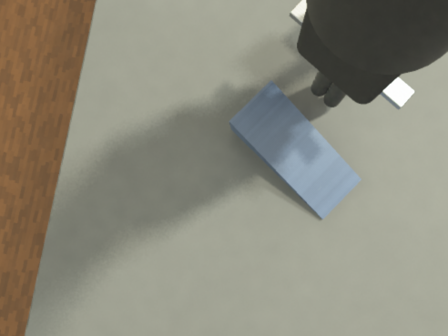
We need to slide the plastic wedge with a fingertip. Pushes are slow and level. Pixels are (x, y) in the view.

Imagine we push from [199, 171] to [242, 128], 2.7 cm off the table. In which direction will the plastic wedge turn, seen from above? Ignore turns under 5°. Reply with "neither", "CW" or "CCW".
CW
